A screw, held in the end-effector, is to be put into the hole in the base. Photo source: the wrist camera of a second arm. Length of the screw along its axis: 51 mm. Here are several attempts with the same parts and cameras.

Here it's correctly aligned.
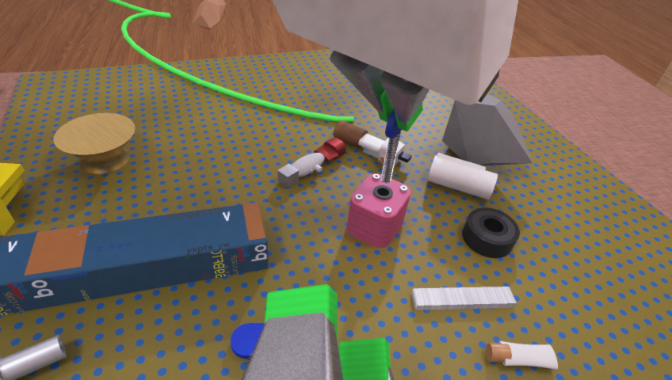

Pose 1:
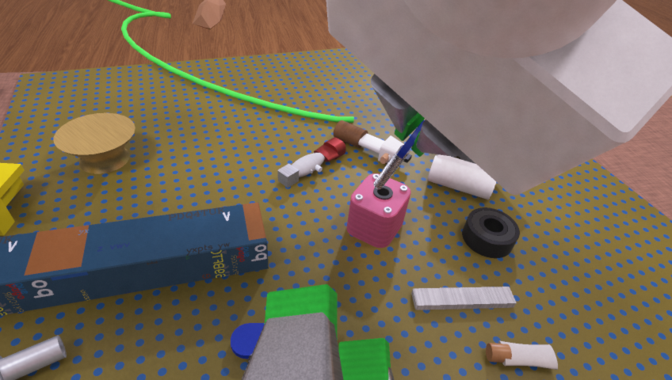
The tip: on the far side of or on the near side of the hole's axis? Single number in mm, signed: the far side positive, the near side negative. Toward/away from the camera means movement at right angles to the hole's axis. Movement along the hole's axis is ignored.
-8.8
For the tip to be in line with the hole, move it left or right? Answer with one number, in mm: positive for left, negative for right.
-3.9
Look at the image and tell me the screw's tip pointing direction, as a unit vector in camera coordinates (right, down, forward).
[-0.33, 0.53, 0.78]
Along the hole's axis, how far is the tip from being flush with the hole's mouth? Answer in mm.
11.7 mm

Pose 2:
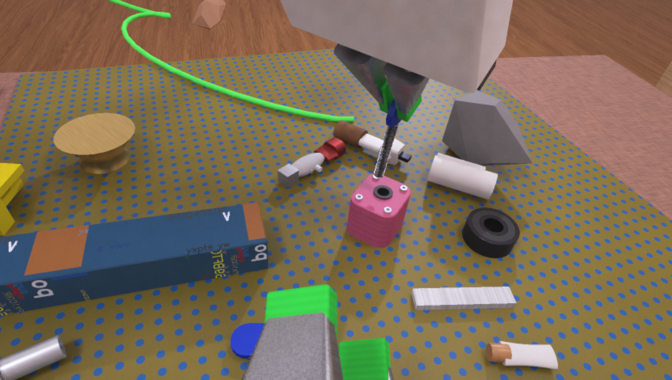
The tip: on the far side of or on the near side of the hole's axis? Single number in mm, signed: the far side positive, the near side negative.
2.7
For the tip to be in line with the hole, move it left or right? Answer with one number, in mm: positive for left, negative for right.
-4.8
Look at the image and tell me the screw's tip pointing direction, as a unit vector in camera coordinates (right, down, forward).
[-0.20, 0.83, 0.52]
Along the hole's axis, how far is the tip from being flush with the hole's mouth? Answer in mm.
9.3 mm

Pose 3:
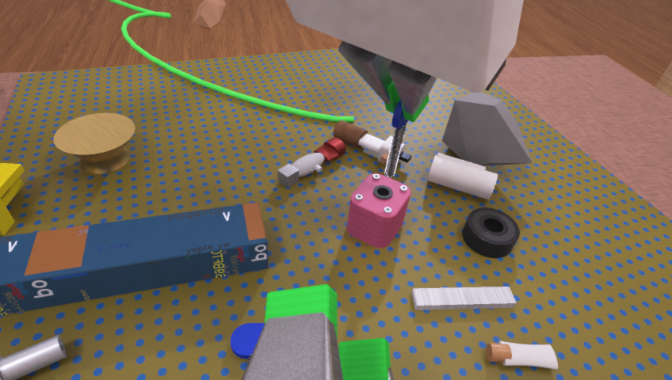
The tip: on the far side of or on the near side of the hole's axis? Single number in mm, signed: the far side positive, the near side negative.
3.2
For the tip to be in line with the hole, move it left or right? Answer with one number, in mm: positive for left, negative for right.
1.4
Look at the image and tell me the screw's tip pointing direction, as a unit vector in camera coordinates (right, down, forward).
[-0.11, 0.78, 0.61]
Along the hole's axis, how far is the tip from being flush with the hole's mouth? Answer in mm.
11.4 mm

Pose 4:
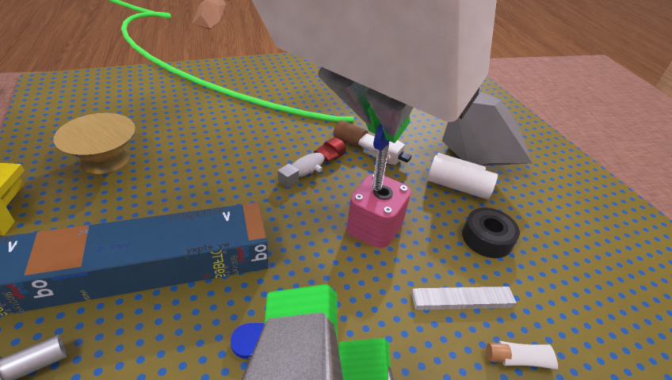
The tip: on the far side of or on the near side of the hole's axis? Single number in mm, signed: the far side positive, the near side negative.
2.0
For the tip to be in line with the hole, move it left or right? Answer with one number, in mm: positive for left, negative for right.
-4.4
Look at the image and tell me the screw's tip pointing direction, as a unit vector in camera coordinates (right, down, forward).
[-0.05, 0.71, 0.70]
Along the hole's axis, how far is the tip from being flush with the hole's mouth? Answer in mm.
0.5 mm

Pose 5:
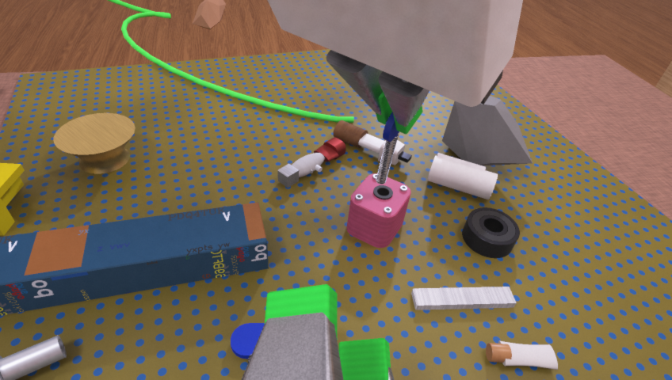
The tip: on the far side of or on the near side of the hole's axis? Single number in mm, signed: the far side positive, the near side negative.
-5.0
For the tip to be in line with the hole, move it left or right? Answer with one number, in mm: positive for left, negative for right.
-2.7
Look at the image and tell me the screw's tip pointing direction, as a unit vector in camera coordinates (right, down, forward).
[-0.11, 0.70, 0.70]
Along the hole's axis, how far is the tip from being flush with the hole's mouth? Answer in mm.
11.9 mm

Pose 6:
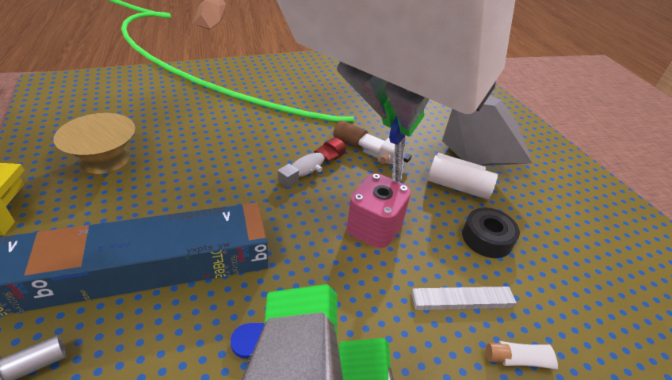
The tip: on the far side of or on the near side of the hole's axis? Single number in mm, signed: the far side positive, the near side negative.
13.8
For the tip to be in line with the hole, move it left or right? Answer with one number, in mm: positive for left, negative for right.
6.5
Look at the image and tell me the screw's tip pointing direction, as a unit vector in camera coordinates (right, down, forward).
[0.04, 0.69, 0.73]
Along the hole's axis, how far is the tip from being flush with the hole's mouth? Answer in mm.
0.5 mm

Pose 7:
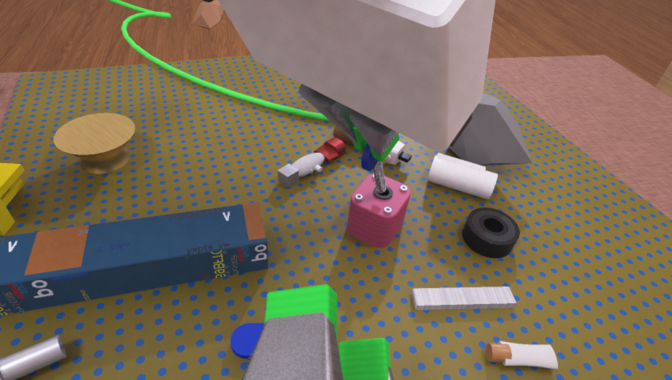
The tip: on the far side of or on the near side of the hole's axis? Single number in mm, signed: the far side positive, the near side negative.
-2.9
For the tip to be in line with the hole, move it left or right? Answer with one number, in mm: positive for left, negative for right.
-1.6
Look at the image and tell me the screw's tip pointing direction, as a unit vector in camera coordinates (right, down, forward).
[0.16, 0.48, 0.86]
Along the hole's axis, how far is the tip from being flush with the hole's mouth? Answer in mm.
4.4 mm
